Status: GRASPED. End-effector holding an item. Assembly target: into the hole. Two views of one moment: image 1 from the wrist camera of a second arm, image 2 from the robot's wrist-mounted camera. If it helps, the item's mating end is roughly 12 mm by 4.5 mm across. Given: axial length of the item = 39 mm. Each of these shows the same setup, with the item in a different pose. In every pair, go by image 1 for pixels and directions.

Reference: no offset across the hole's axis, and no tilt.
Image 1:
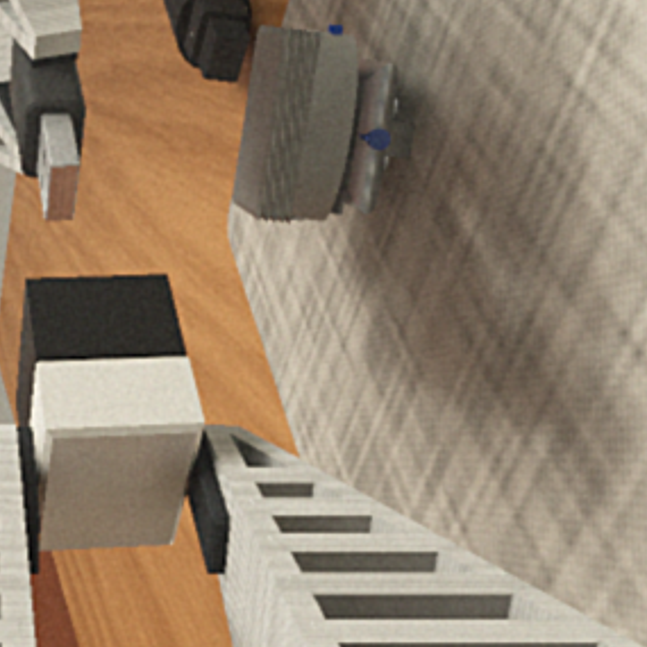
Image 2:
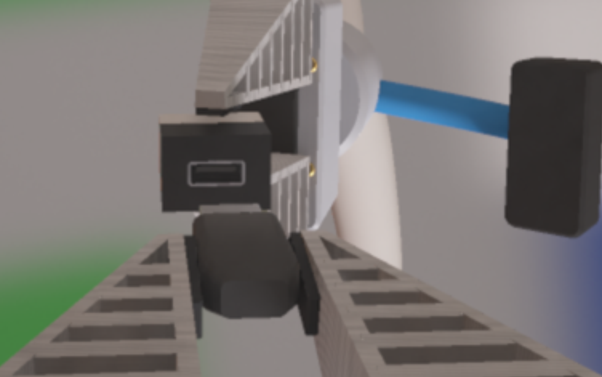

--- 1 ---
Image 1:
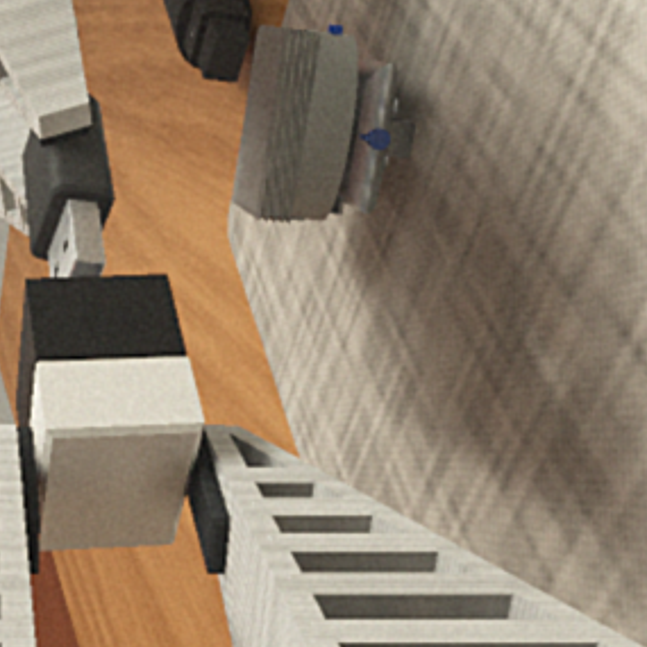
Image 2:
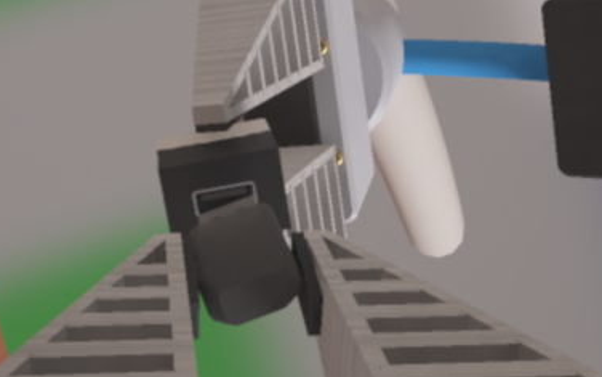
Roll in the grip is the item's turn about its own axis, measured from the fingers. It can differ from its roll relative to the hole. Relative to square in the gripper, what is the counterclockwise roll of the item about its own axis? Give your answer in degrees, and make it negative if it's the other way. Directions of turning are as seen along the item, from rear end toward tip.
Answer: +20
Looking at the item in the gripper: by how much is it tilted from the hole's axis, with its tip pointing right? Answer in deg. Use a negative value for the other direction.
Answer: -2
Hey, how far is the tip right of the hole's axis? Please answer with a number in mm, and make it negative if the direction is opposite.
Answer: +0.1
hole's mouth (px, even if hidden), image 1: (87, 340)

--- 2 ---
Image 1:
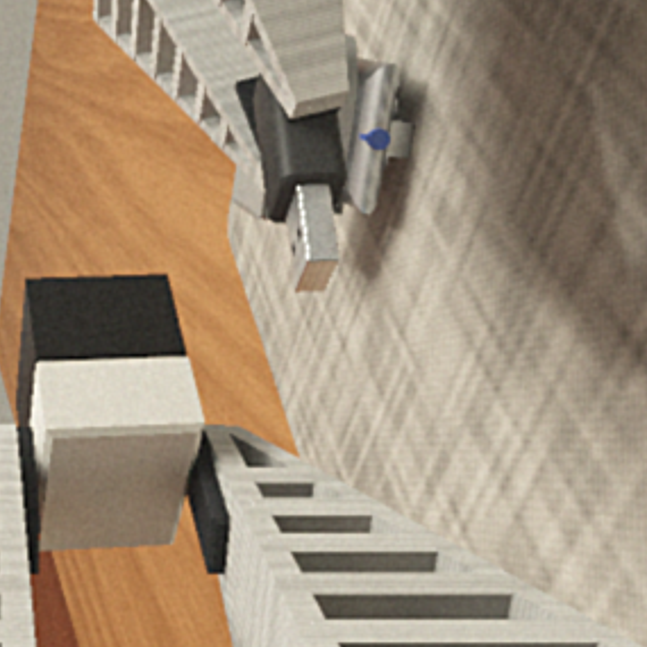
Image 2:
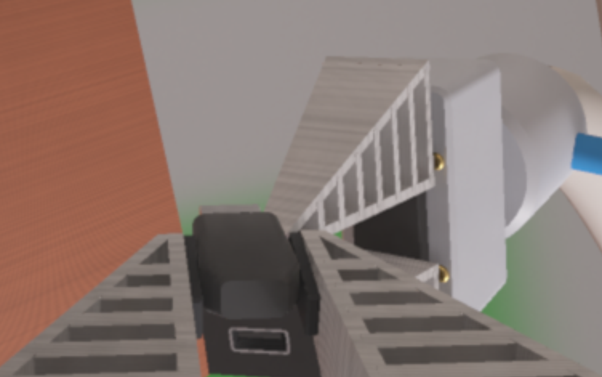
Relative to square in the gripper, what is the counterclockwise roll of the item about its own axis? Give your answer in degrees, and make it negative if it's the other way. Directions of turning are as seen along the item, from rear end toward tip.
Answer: 0
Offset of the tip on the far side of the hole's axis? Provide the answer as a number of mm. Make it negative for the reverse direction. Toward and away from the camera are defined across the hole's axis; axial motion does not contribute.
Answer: +11.1
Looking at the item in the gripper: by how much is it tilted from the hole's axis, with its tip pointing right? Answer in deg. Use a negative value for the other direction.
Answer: -9
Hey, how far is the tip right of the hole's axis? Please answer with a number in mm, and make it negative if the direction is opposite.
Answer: +32.8
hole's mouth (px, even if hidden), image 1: (87, 340)

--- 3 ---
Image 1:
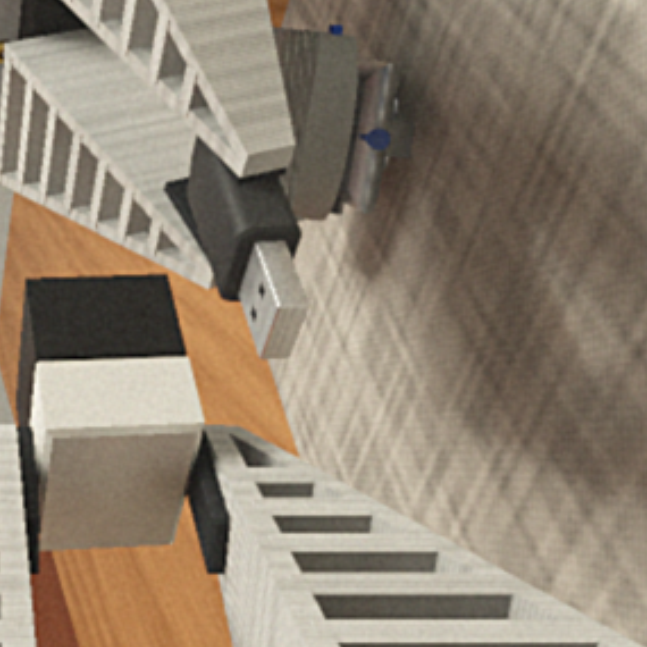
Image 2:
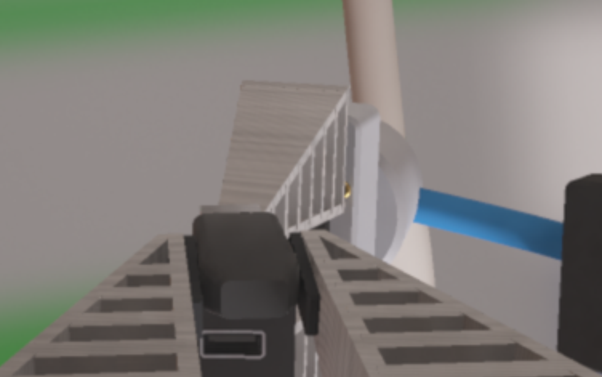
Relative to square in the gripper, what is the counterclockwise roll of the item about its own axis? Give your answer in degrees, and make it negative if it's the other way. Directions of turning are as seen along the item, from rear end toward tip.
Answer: 0
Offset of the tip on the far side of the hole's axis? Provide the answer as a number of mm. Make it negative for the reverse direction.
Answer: +9.2
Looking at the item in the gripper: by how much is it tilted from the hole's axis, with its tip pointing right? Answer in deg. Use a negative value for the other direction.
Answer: +2
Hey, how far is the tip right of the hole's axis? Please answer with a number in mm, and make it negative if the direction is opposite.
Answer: +26.1
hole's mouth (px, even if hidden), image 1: (87, 340)
